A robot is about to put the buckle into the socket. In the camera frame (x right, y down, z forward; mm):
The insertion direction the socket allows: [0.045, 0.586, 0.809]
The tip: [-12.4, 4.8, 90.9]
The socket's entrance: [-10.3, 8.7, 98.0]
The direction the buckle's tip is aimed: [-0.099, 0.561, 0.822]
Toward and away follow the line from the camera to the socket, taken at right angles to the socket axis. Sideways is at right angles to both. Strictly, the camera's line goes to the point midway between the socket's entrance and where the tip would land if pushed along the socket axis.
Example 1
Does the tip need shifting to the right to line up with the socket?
yes
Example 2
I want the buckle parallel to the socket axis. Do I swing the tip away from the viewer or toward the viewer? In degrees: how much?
toward, 4°
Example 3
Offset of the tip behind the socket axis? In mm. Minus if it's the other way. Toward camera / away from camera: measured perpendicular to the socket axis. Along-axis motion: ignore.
-0.5
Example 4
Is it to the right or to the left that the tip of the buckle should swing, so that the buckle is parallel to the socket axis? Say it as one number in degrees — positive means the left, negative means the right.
-7
